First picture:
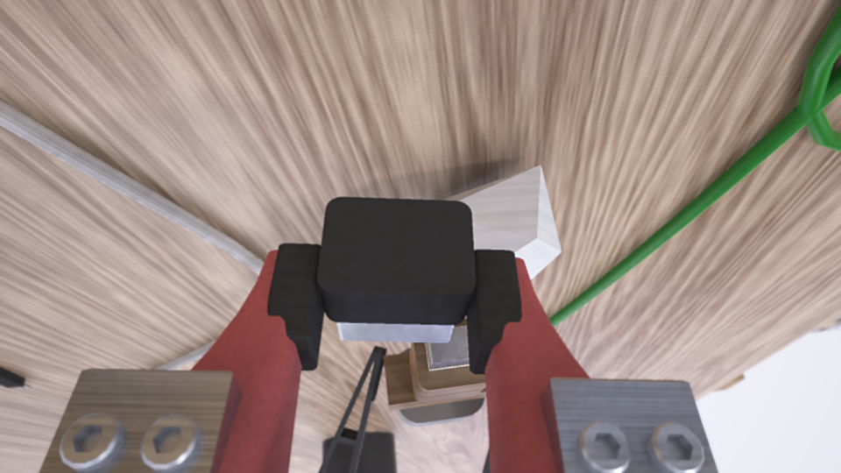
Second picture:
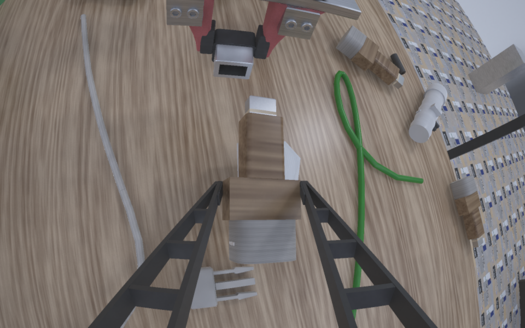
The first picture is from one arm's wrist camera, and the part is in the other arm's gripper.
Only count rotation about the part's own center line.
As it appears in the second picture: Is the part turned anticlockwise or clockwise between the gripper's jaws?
Clockwise

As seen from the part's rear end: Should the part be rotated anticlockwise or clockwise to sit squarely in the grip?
Anticlockwise

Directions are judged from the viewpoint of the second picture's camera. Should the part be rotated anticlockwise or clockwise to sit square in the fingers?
Anticlockwise

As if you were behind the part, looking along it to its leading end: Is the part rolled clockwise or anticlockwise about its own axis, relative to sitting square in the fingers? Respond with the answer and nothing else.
Clockwise
